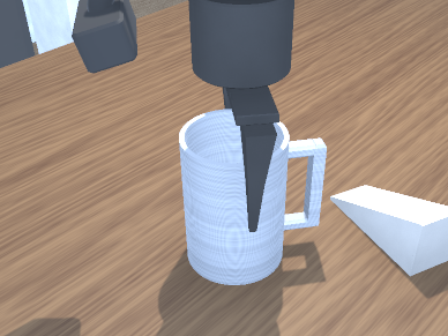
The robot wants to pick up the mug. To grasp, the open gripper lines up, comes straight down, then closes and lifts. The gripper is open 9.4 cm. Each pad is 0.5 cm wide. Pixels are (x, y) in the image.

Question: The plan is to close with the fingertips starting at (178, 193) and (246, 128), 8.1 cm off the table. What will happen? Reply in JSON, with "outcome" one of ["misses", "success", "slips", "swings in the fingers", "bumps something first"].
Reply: {"outcome": "success"}
